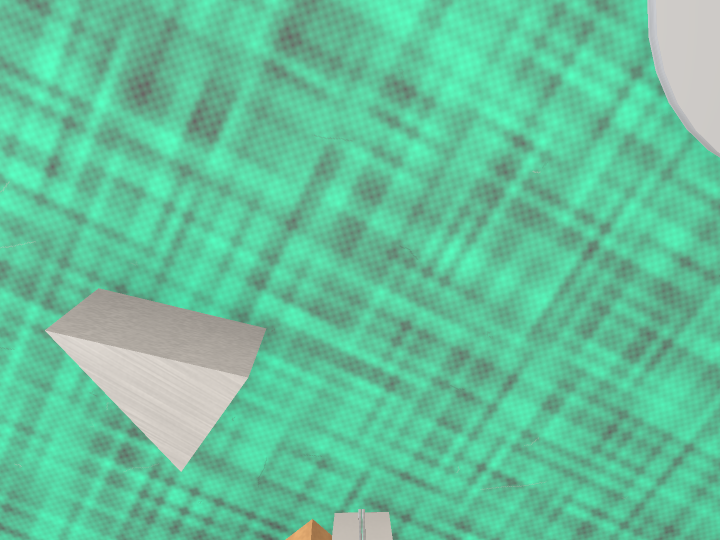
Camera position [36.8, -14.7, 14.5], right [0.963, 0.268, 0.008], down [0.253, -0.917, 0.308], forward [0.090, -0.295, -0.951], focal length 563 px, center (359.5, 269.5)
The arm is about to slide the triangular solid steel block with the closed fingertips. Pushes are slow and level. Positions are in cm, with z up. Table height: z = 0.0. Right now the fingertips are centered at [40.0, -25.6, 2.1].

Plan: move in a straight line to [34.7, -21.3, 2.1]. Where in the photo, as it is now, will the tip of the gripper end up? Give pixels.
[200, 343]

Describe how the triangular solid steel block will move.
It slides, and turns counterclockwise by about 45° (seen from above).

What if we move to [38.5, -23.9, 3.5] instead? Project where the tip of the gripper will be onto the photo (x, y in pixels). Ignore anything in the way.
[323, 499]

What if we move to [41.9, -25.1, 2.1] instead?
[437, 527]
